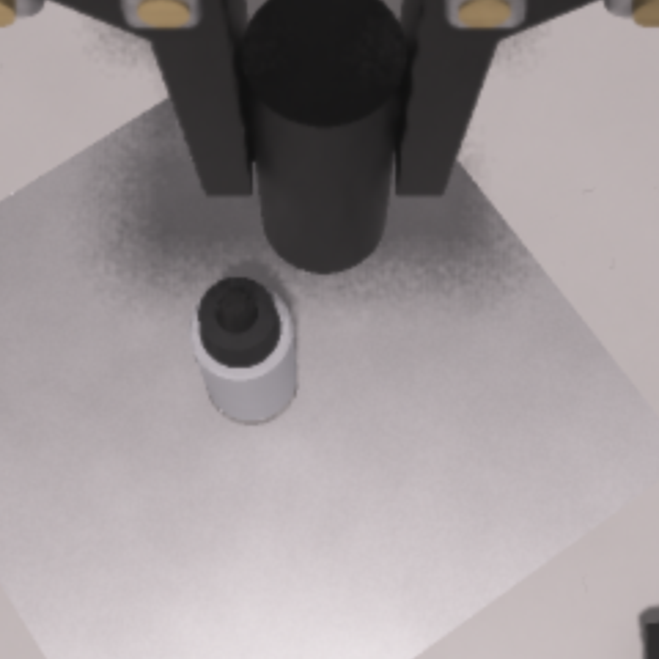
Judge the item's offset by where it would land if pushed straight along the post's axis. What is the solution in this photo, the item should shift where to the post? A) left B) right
A
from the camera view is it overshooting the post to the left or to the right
to the right
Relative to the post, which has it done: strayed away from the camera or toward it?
away
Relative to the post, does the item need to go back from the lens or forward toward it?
Forward toward the lens, 3.7 mm.
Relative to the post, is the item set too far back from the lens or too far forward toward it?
Too far back from the lens, 3.7 mm.
